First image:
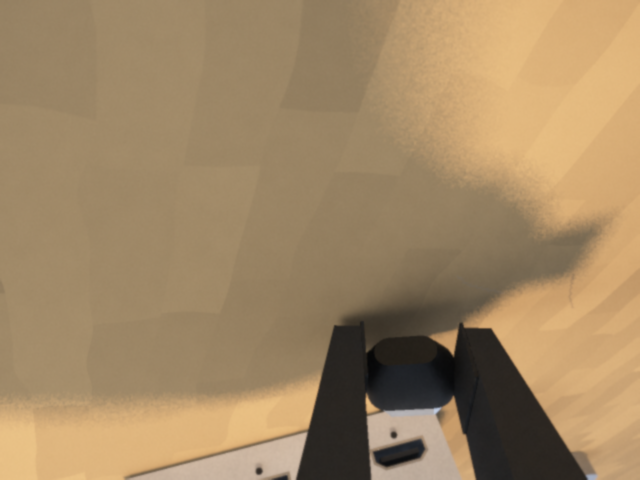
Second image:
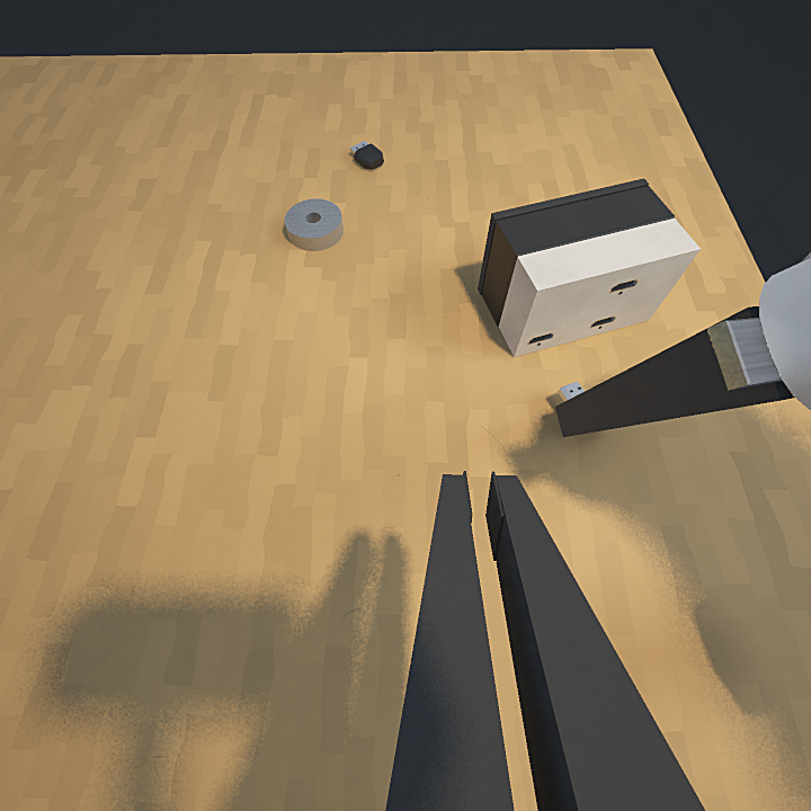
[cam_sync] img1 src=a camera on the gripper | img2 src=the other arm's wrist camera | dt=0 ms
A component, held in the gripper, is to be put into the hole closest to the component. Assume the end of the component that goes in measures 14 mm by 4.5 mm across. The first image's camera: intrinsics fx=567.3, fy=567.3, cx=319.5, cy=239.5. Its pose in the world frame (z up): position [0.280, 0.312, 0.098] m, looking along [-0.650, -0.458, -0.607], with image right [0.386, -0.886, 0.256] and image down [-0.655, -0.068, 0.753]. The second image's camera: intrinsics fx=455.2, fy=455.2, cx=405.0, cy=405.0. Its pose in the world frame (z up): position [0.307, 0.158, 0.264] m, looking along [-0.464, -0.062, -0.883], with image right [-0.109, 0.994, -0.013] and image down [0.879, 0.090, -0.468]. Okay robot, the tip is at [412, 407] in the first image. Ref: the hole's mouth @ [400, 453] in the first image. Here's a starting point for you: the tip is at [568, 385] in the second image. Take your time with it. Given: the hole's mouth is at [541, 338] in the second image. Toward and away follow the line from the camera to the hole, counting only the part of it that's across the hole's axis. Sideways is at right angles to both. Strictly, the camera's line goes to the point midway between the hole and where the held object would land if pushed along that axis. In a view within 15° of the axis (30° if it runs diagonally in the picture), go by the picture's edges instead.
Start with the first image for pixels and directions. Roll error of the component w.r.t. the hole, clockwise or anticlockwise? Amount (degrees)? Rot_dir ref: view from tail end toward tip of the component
clockwise, 16°

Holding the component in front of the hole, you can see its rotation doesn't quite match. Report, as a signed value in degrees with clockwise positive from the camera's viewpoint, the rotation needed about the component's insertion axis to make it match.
-16 degrees

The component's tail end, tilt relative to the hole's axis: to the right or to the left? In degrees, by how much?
left, 10°

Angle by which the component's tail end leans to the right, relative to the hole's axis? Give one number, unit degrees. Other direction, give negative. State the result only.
-10
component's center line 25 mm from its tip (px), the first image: [406, 355]
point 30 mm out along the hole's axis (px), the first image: [414, 411]
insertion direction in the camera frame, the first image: [0.00, 0.63, 0.78]
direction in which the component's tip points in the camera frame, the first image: [0.17, 0.64, 0.75]
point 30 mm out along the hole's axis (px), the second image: [565, 381]
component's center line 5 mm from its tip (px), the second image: [573, 393]
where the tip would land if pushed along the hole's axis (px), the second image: [542, 338]
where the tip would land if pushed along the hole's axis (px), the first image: [397, 453]

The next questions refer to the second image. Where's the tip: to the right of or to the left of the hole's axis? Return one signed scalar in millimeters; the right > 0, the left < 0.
0.5

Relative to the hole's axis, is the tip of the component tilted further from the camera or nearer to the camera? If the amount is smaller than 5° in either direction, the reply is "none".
nearer
